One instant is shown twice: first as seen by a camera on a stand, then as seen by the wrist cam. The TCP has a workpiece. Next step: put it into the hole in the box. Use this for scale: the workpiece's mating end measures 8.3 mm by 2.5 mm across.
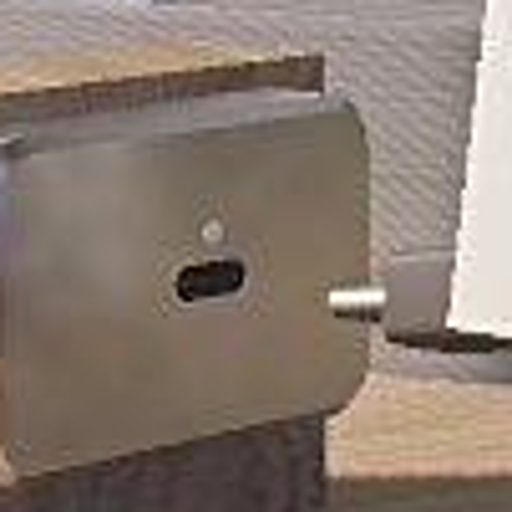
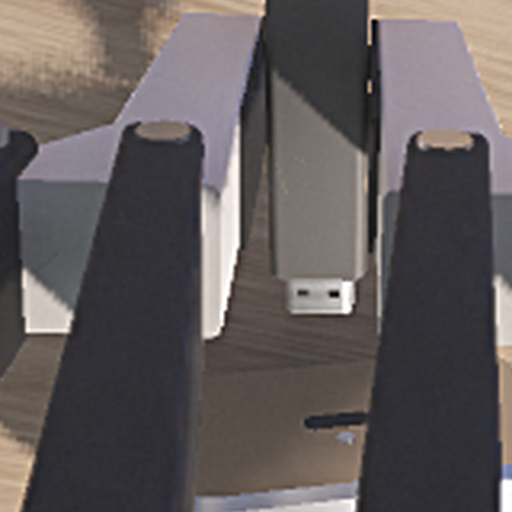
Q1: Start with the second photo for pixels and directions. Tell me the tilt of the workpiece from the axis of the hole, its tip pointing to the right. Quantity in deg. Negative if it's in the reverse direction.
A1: 1
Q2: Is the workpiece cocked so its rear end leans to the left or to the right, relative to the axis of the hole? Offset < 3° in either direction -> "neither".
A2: neither
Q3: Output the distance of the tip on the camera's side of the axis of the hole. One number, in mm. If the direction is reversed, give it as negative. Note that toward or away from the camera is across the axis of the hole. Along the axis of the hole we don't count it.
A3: -0.6
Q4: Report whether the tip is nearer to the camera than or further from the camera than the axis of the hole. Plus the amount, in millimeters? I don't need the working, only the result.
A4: 0.6 mm further
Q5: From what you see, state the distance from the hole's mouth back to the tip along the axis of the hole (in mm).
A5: 15.2
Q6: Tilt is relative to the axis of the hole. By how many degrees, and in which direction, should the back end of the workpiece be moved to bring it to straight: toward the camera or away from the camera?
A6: 10°, away from the camera
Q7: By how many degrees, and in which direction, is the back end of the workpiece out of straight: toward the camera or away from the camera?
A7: 10°, toward the camera
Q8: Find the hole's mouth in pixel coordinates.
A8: [338, 420]
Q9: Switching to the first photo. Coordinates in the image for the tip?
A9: [357, 308]
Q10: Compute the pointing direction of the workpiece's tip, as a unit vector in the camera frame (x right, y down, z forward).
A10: [-0.82, 0.08, 0.57]
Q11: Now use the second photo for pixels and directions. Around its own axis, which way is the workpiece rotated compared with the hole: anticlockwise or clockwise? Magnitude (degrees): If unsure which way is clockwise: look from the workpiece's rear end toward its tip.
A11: 14° clockwise
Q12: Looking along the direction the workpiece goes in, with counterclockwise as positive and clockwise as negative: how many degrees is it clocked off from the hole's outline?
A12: -14°
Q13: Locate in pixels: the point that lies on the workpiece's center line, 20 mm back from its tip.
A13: [318, 169]
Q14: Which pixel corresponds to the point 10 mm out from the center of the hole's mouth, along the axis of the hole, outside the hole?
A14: [340, 349]
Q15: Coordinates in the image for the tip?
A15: [318, 308]
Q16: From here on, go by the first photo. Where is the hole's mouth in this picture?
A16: [210, 279]
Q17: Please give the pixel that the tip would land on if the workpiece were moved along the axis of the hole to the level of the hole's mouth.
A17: [230, 289]
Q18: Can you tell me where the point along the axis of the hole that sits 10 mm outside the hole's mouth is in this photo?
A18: [293, 291]
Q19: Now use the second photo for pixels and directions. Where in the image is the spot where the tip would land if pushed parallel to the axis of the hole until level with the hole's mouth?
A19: [316, 417]
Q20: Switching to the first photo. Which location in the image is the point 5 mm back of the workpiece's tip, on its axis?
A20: [402, 304]
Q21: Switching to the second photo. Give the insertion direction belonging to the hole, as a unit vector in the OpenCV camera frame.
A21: [-0.03, 0.94, 0.35]
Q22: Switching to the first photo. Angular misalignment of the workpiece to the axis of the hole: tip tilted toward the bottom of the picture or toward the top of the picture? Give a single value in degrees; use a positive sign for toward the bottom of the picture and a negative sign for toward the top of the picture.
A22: 10
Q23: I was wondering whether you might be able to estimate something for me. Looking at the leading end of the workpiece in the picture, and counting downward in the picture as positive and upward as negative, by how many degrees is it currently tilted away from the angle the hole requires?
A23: +10°
